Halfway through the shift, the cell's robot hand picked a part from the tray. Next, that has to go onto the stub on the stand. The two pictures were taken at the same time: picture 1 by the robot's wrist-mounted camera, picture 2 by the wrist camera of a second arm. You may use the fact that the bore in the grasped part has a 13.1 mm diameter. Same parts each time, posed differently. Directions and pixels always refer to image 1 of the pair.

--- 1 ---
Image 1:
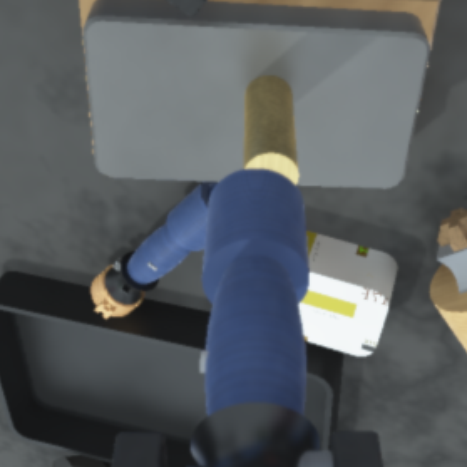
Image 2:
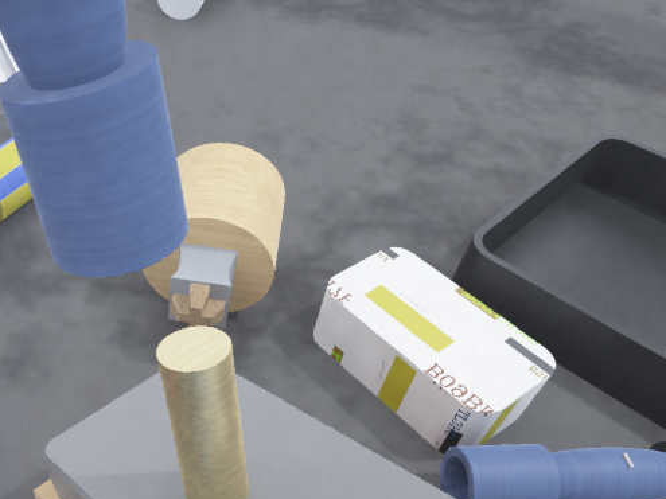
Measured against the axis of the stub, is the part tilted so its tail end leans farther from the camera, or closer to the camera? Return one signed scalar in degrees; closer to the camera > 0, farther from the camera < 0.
2
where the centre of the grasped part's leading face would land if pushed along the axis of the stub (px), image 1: [256, 131]
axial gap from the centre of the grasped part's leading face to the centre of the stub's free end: 26 mm

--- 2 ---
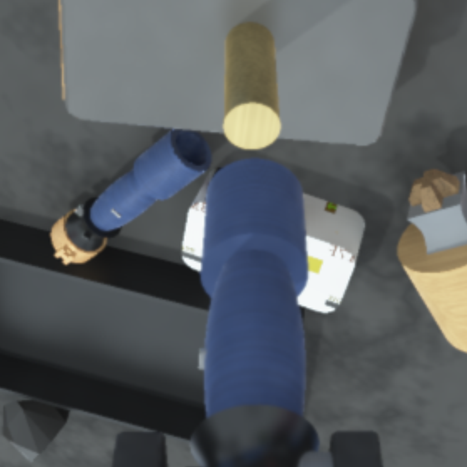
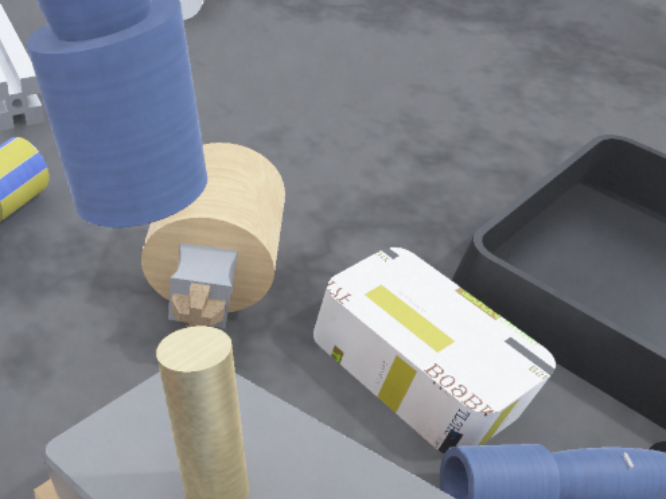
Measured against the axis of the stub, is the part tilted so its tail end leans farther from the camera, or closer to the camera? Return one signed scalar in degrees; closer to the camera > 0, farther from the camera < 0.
3
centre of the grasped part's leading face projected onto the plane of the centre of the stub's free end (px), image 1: [252, 108]
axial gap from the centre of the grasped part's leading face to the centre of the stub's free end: 29 mm

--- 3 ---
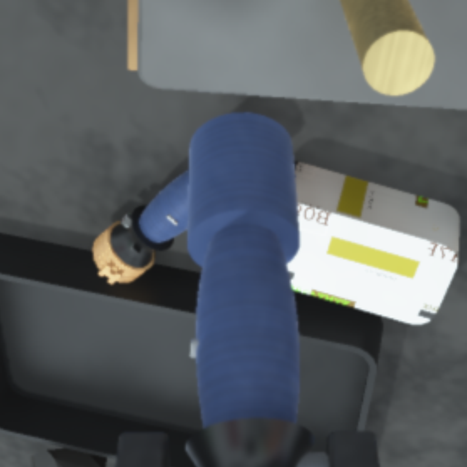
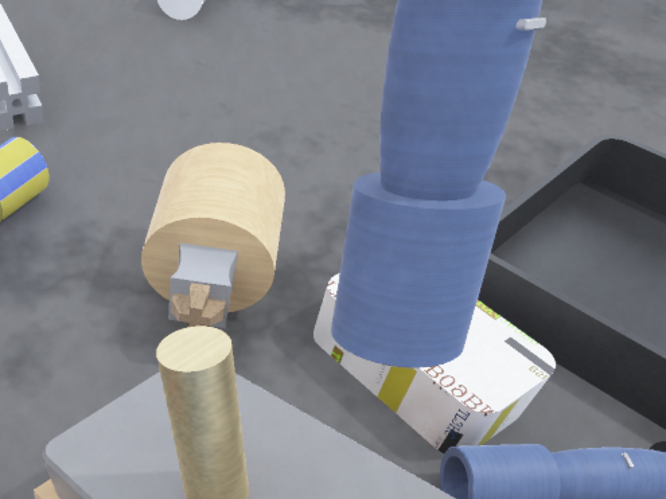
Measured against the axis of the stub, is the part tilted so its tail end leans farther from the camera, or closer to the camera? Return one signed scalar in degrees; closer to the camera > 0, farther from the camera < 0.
-12
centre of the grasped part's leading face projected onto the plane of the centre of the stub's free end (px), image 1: [240, 135]
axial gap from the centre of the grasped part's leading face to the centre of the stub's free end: 4 mm
